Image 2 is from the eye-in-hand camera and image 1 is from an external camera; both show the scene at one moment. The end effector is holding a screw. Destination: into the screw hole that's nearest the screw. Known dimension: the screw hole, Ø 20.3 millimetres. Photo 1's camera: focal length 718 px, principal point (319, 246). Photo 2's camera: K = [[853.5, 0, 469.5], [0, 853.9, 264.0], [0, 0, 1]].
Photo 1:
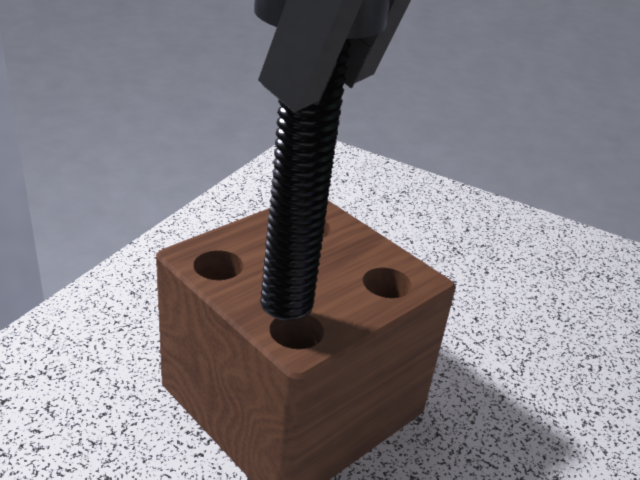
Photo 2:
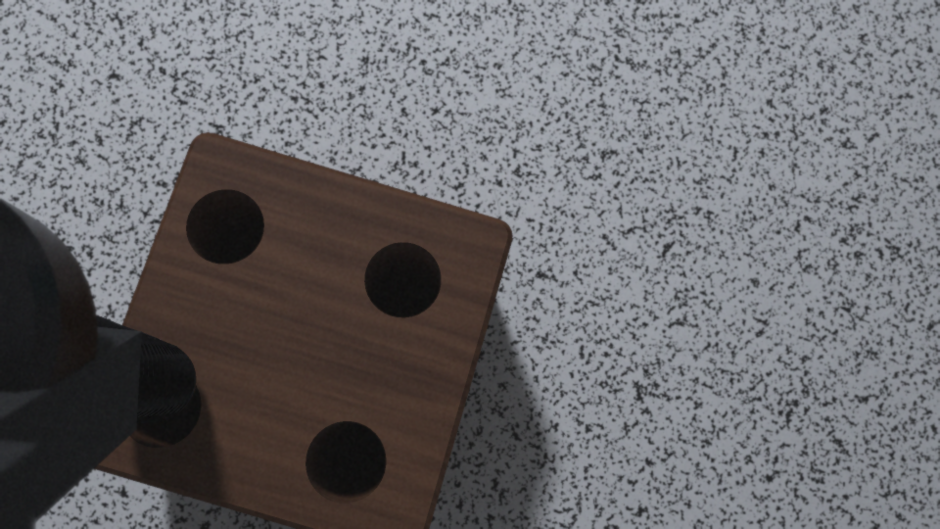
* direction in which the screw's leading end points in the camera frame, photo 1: [-0.12, 0.83, 0.55]

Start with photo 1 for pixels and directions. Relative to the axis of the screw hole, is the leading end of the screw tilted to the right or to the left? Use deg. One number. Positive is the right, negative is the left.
-1

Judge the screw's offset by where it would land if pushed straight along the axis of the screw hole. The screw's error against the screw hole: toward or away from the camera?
Away

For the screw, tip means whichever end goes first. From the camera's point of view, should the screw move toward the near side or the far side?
Toward the near side.

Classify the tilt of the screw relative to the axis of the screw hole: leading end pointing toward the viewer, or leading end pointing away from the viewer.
toward

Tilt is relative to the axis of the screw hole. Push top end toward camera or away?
toward
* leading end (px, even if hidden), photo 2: (156, 381)
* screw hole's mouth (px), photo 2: (160, 406)
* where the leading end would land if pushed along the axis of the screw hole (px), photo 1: (285, 322)
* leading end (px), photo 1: (286, 304)
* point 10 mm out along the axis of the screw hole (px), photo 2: (148, 405)
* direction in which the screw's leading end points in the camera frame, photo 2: [-0.10, 0.18, 0.98]
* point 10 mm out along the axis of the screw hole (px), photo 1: (298, 309)
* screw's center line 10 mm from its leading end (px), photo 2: (145, 379)
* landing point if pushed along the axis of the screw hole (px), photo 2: (166, 383)
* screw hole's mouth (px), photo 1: (296, 330)
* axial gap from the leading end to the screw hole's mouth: 0.8 cm

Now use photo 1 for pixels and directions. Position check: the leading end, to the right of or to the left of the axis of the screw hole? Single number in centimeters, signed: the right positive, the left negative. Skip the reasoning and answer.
-0.5

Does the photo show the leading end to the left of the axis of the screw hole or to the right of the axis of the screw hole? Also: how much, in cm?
left, 0.5 cm
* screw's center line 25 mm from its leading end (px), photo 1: (293, 248)

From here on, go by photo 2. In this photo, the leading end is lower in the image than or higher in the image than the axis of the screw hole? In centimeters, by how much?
higher, 0.6 cm

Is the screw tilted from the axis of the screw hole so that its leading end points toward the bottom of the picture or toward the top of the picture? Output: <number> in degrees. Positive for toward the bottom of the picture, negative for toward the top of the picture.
0
